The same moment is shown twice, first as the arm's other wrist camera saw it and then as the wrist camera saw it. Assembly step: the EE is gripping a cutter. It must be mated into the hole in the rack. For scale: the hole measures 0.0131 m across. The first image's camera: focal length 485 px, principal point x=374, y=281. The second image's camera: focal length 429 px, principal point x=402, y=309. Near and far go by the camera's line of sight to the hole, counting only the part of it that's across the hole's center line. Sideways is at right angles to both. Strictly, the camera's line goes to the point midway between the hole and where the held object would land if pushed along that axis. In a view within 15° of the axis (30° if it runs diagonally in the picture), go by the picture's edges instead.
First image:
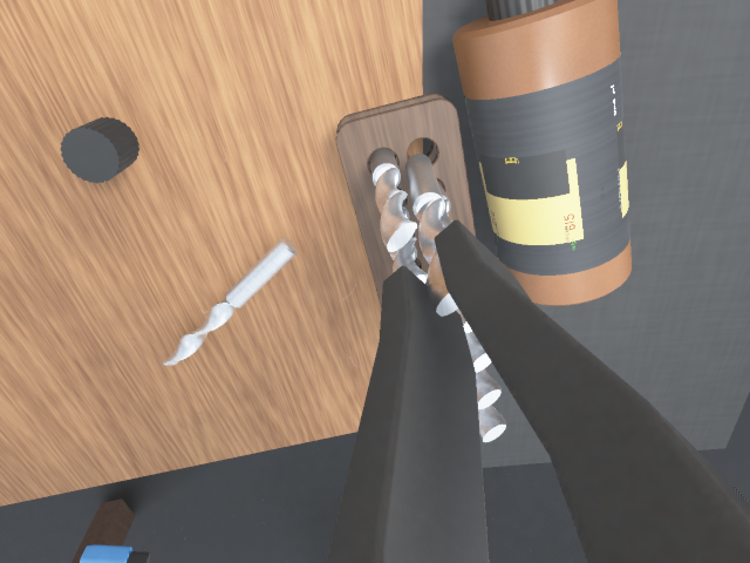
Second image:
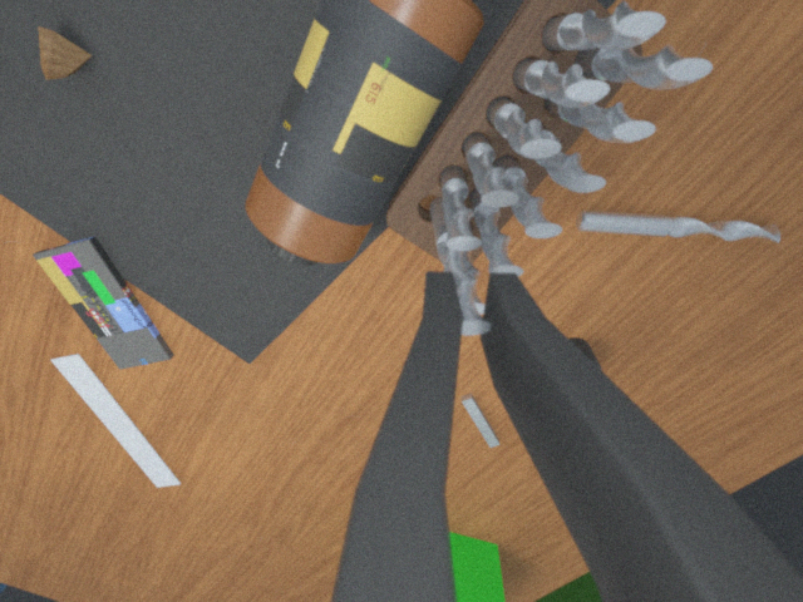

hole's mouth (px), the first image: x=422, y=153
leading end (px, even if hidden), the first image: x=418, y=165
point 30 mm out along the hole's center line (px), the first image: x=433, y=174
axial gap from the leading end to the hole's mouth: 2.3 mm
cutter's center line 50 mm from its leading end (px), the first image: x=430, y=212

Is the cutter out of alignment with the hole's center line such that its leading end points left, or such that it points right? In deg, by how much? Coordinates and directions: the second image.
left, 4°

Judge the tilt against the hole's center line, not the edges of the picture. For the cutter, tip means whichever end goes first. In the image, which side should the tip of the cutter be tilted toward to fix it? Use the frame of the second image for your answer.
Right
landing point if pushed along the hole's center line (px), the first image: x=417, y=164
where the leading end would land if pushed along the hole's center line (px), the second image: x=441, y=206
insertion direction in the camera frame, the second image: [0.06, -0.52, 0.85]
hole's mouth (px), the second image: x=431, y=209

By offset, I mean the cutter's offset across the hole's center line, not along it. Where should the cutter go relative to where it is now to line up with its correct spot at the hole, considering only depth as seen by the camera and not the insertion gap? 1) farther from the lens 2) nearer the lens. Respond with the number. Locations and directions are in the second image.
1
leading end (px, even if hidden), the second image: x=441, y=207
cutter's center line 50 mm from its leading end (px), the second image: x=451, y=248

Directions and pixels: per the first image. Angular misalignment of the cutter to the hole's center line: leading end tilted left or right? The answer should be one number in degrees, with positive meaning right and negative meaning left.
3

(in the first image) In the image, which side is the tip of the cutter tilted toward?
Right

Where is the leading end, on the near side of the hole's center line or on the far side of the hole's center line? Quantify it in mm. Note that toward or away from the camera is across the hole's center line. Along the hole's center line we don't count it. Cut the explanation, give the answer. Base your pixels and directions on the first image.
far side, 3.0 mm

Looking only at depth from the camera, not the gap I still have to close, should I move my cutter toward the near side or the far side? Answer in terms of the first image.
Toward the near side.
